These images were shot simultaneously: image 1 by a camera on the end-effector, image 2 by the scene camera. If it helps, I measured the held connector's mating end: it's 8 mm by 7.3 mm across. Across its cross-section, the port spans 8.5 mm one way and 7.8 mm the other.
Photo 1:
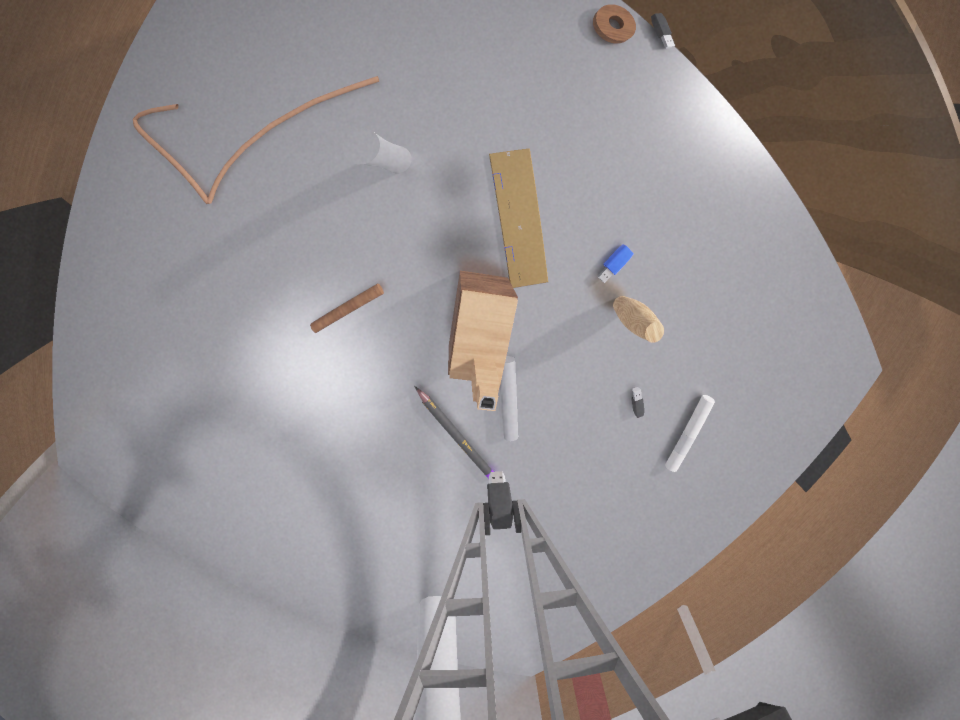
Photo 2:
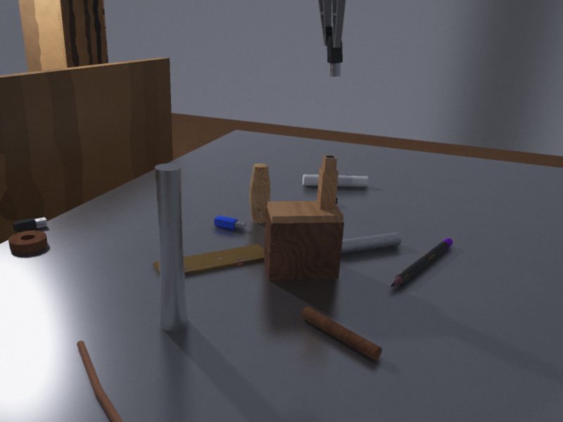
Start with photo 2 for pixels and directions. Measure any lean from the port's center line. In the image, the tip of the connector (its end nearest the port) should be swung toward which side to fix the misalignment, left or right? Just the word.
left
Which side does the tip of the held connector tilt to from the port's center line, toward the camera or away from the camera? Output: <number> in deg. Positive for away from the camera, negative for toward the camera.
5
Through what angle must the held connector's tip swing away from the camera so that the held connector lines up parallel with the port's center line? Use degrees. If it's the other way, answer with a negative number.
-5
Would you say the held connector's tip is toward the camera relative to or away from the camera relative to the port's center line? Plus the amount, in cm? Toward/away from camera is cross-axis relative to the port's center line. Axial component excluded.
toward, 0.21 cm
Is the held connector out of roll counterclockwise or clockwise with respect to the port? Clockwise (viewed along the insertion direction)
counterclockwise
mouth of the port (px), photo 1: [487, 402]
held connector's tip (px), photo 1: [496, 477]
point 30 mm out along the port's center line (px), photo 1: [491, 428]
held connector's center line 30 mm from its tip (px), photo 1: [501, 515]
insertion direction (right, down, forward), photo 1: [-0.06, -0.42, 0.91]
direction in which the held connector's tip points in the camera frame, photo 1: [-0.03, -0.30, 0.95]
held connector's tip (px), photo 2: [335, 76]
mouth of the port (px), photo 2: [330, 156]
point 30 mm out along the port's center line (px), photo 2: [332, 126]
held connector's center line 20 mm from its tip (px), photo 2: [334, 53]
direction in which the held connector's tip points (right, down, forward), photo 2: [0.06, 0.90, 0.42]
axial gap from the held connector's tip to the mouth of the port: 7.63 cm
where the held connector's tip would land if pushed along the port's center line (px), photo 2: [328, 157]
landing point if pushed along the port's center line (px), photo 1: [485, 400]
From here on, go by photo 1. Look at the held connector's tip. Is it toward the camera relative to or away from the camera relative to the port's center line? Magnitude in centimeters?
toward, 0.24 cm
